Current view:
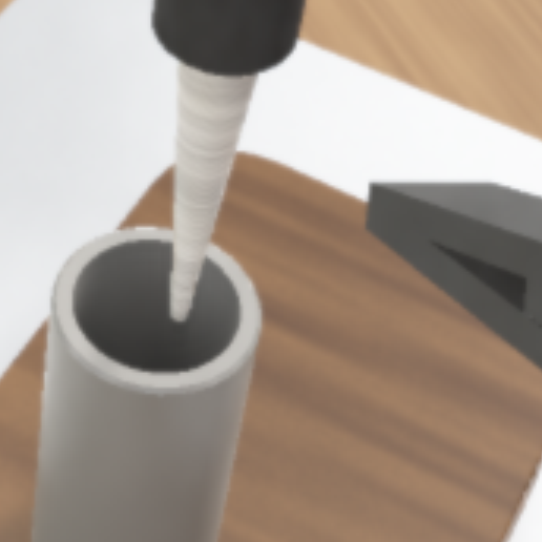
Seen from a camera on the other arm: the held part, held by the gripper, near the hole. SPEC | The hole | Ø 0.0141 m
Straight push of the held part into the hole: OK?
Yes. It's lined up and straight, so slide it straight in.
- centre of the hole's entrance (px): [156, 304]
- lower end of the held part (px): [179, 314]
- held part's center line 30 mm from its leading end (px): [221, 46]
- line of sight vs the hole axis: 39°
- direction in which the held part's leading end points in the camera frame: [-0.04, 0.76, 0.65]
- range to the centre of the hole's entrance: 15.0 cm
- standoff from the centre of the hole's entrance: 0.0010 m
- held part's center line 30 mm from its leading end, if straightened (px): [221, 45]
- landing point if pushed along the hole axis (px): [178, 322]
